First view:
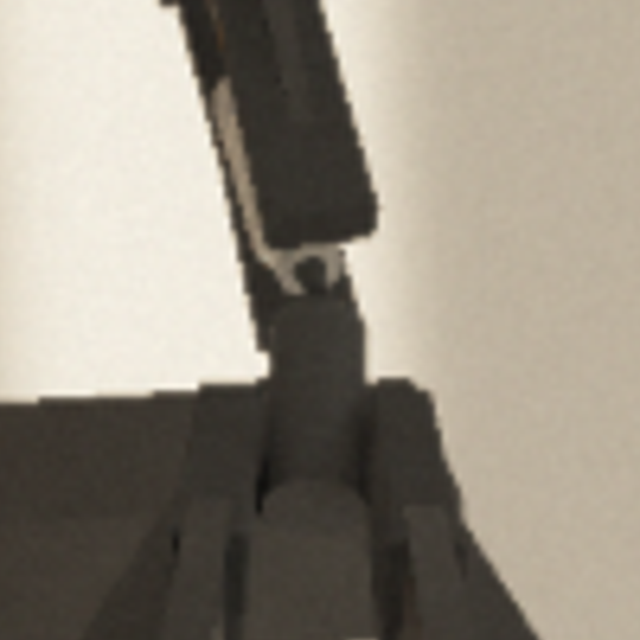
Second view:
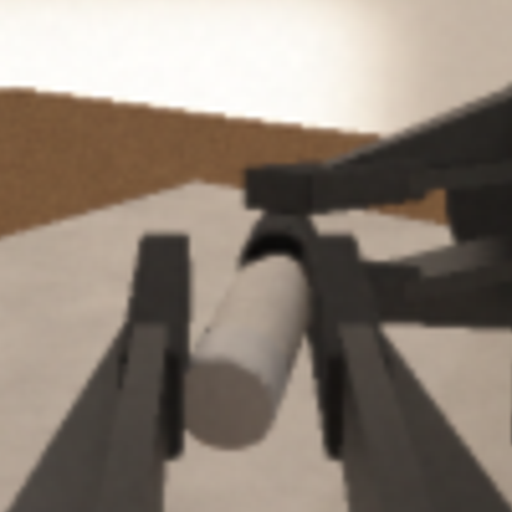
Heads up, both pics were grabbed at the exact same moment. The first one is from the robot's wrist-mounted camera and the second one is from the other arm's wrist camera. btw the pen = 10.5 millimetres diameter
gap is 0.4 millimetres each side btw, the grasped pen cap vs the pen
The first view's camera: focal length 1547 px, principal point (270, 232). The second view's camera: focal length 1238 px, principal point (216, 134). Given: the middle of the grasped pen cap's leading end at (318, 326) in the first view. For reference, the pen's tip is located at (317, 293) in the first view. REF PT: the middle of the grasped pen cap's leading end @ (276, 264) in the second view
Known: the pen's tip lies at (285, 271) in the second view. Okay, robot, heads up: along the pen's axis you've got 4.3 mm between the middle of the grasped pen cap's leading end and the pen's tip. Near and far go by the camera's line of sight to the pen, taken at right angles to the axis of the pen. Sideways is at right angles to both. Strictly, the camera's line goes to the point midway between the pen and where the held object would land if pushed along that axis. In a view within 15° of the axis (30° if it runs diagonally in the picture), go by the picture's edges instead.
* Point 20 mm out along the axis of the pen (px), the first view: (348, 395)
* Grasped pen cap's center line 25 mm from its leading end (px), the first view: (315, 478)
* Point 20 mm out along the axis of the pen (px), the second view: (304, 230)
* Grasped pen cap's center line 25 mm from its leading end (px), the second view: (283, 243)
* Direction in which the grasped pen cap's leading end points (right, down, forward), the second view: [-0.10, 0.06, -0.99]
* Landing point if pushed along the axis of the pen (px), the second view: (272, 273)
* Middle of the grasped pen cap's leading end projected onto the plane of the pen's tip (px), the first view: (312, 305)
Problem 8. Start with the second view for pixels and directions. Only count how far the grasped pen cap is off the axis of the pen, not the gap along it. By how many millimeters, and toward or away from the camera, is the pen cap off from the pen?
1.5 mm away from the camera.
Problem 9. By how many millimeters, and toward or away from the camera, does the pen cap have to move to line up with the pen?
1.5 mm toward the camera.
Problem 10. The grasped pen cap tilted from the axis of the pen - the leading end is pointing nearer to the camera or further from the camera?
Nearer
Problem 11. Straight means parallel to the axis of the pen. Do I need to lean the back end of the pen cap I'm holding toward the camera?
Yes.
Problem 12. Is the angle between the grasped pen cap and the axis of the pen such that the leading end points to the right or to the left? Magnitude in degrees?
Right, 2°
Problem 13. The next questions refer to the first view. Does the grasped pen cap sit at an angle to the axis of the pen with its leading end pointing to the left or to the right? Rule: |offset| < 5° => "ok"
Right
